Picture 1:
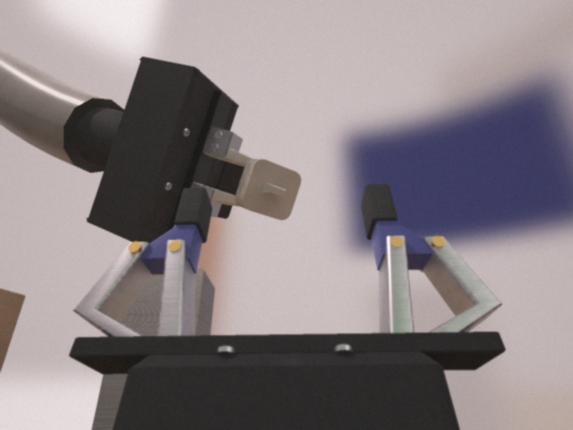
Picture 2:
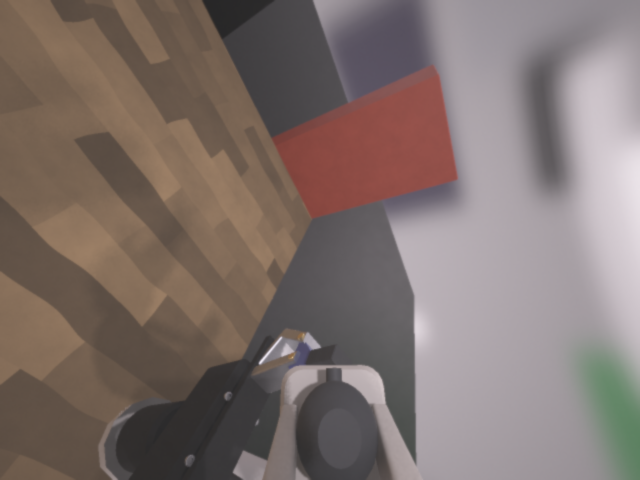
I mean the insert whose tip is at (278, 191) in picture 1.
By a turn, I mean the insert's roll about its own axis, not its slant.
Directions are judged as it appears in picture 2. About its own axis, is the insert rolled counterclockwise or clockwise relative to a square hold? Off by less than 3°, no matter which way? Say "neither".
neither

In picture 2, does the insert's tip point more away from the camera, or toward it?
Away

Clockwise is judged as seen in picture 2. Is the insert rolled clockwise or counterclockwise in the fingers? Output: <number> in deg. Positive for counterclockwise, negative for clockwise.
-0.2
